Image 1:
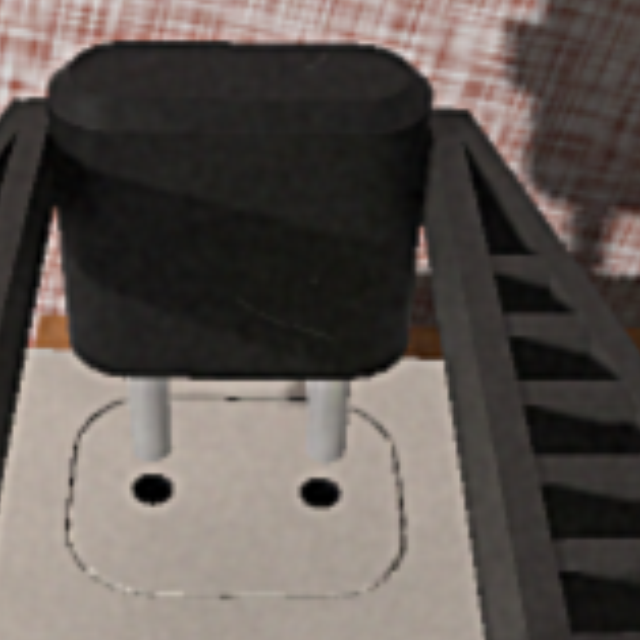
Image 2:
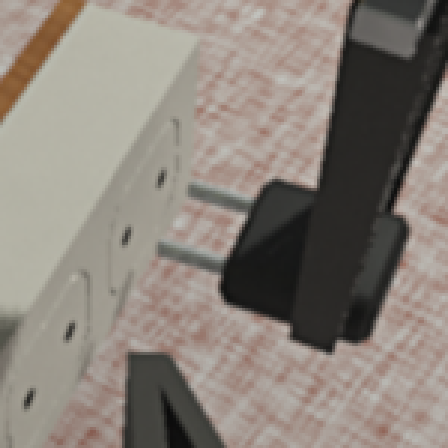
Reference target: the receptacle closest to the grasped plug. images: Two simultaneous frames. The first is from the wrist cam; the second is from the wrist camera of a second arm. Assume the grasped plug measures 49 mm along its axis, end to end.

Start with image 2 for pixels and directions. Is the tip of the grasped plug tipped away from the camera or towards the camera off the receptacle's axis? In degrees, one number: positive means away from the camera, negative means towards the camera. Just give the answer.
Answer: -2.1
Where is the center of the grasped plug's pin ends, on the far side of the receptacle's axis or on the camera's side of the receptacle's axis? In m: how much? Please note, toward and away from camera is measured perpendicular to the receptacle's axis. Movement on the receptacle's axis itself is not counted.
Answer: 0.000 m
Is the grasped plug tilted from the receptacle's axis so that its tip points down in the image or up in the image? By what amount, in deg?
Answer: Down, 1.2 degrees
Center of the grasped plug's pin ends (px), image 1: (238,451)
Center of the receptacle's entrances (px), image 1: (236,491)
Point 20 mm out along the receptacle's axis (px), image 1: (243,367)
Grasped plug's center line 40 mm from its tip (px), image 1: (239,155)
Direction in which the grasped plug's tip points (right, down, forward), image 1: [-0.03, 0.80, 0.60]
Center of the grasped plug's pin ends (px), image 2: (174,216)
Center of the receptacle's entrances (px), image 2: (144,207)
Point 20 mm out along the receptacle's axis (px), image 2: (228,235)
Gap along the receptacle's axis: 0.007 m
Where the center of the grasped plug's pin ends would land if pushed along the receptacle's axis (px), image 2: (144,206)
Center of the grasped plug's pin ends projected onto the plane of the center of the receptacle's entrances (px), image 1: (236,493)
